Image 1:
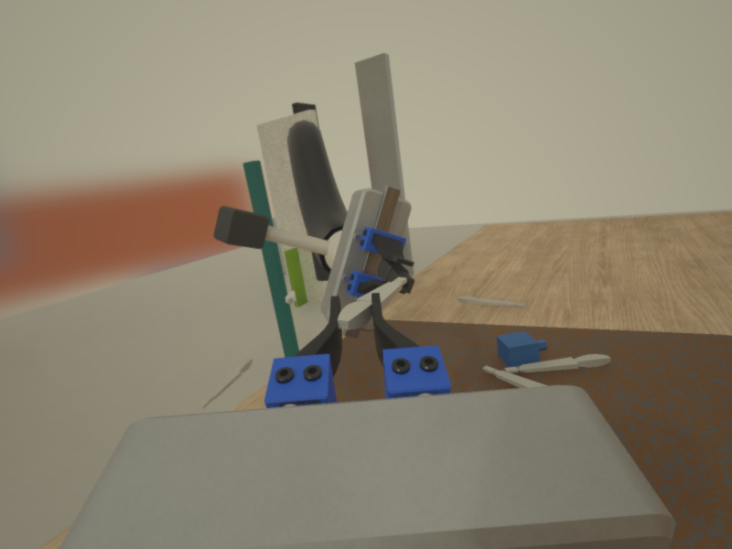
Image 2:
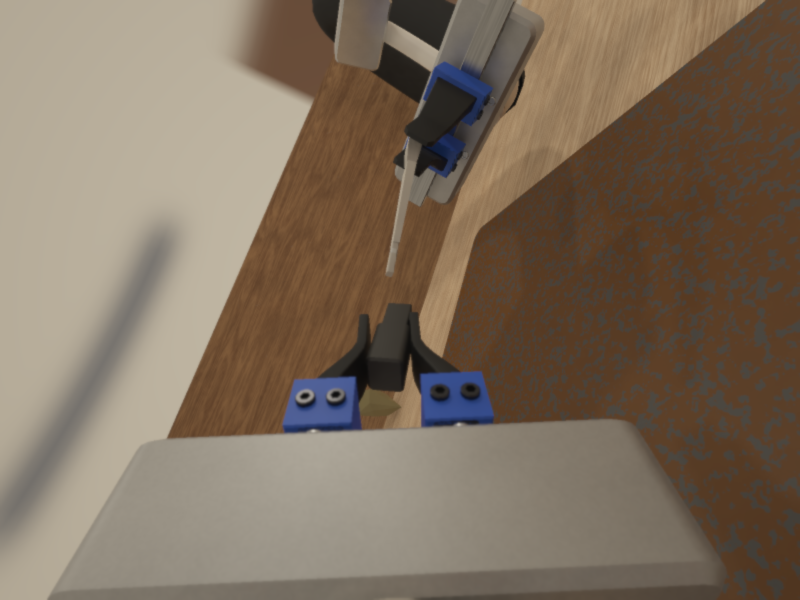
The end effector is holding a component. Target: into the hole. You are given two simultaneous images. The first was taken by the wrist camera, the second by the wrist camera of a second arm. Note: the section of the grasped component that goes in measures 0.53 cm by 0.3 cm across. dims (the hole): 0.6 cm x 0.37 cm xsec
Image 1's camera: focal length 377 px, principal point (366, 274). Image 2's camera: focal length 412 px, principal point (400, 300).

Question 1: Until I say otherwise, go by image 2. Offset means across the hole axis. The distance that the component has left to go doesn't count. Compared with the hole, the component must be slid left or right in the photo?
Right
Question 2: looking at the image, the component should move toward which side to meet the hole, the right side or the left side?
the right side
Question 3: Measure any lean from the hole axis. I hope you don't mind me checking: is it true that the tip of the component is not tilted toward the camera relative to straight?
Yes
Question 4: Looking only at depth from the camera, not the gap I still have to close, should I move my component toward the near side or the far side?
Toward the far side.
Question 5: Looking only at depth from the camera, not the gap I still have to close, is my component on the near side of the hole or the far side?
It's on the near side.
